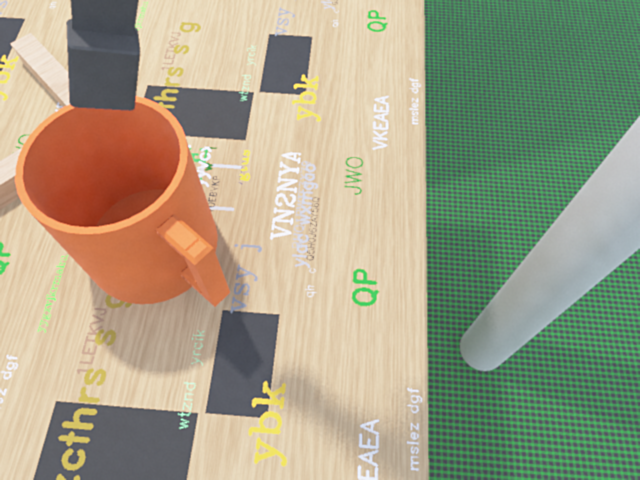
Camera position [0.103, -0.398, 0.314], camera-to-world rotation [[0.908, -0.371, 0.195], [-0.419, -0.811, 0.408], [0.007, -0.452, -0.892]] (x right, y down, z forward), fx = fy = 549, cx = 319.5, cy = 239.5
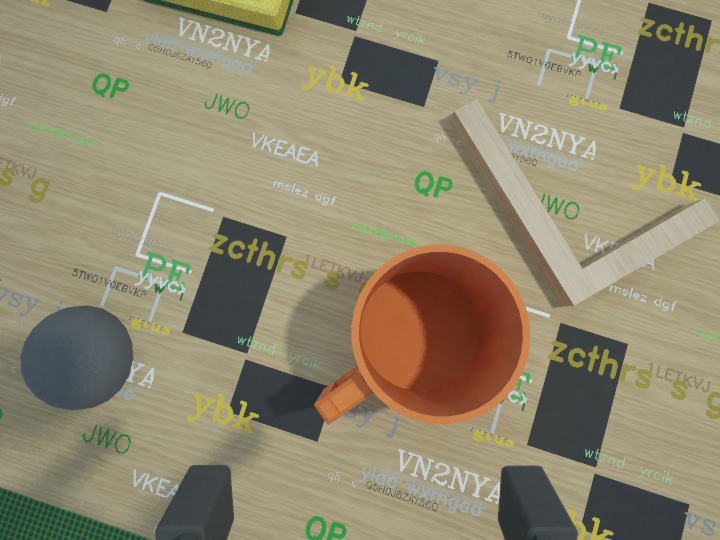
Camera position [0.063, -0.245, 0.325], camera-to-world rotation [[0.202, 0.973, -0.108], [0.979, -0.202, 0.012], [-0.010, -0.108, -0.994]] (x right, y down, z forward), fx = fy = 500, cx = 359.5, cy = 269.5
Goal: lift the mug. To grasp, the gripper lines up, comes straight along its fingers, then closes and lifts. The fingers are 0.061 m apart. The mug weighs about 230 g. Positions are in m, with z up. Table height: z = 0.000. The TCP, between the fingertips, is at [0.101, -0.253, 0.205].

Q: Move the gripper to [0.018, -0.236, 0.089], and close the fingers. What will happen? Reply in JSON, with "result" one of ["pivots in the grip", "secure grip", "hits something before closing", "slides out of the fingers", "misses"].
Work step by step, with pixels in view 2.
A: Open fingertips: [301, 229] and [429, 229]
Their height above the table: 0.089 m
Way in: a finger hits the mug at [447, 246].
Answer: {"result": "hits something before closing"}

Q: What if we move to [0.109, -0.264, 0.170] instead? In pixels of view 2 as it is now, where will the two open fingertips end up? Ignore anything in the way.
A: [230, 491] and [436, 491]

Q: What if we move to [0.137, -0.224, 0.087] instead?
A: [376, 475] and [510, 475]
